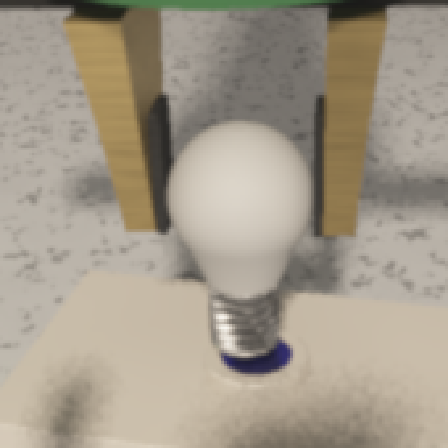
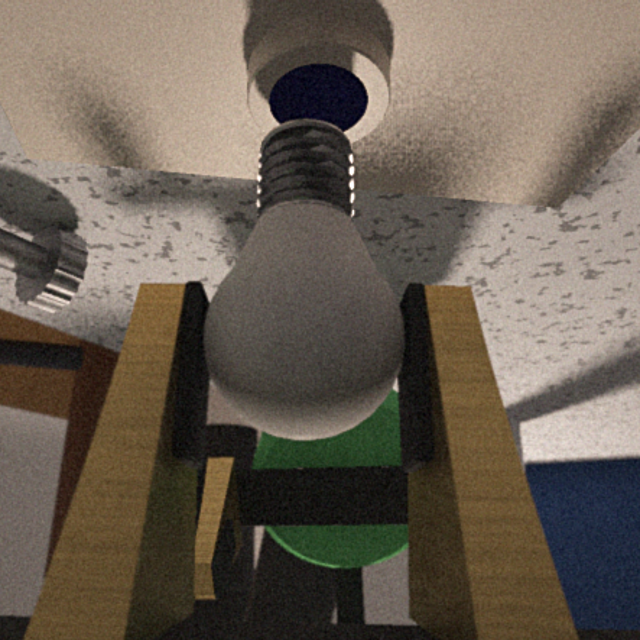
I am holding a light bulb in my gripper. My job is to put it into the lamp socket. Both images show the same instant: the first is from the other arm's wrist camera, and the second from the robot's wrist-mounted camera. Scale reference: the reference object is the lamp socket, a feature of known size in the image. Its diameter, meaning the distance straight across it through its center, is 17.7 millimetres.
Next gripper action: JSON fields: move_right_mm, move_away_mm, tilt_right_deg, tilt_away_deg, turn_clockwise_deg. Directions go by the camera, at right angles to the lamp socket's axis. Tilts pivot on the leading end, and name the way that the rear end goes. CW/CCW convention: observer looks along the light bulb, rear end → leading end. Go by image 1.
{"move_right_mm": 2.5, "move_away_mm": 3.2, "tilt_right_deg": 0, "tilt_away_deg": 0, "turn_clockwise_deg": 0}

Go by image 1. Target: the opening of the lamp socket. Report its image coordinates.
[256, 354]

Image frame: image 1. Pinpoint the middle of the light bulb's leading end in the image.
[245, 337]

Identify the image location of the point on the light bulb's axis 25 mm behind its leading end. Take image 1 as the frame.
[242, 244]

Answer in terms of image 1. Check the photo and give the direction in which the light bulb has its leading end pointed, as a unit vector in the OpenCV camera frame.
[0.03, 0.81, 0.59]

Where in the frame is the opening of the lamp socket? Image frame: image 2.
[318, 103]

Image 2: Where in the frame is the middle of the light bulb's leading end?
[305, 149]

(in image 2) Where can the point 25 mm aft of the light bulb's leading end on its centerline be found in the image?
[304, 274]

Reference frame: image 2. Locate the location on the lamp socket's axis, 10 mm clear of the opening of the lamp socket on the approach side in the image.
[318, 150]

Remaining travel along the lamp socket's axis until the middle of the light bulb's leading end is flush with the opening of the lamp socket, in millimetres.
7.1 mm

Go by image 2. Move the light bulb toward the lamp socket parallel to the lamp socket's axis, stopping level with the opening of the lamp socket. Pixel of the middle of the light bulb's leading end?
[306, 117]

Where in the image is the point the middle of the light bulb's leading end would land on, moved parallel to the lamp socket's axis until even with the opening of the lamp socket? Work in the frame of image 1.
[246, 362]
